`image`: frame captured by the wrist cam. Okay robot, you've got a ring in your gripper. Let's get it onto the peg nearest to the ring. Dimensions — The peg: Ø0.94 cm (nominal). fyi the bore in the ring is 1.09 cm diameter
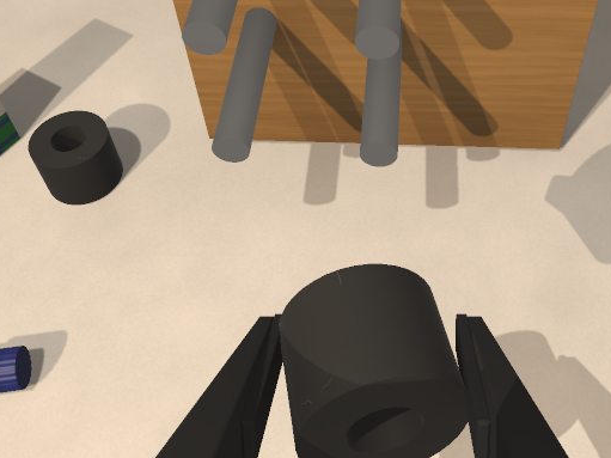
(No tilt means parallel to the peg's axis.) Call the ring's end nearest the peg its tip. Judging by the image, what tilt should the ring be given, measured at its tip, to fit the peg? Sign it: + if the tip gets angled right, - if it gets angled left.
15°

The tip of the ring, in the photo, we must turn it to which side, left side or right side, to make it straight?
right

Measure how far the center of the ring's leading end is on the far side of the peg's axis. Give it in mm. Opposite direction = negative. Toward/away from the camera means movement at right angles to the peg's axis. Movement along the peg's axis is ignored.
-1.0

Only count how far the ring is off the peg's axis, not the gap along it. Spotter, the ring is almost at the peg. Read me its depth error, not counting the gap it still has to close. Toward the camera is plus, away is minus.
+1.0 mm

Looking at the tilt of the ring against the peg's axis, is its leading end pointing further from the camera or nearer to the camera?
Further

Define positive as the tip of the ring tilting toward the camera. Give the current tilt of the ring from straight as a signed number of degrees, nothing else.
-10
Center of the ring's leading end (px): [357, 316]
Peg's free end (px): [377, 43]
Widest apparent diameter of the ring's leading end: 158 px
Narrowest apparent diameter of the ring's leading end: 96 px
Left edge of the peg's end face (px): [354, 41]
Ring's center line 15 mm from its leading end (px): [378, 402]
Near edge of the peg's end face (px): [378, 26]
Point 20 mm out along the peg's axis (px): [372, 112]
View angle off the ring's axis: 54°
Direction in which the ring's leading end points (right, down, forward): [-0.22, -0.62, 0.76]
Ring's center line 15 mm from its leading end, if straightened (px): [350, 413]
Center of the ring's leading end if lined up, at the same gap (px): [357, 319]
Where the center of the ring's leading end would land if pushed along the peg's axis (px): [377, 39]
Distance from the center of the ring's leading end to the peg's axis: 1.0 mm
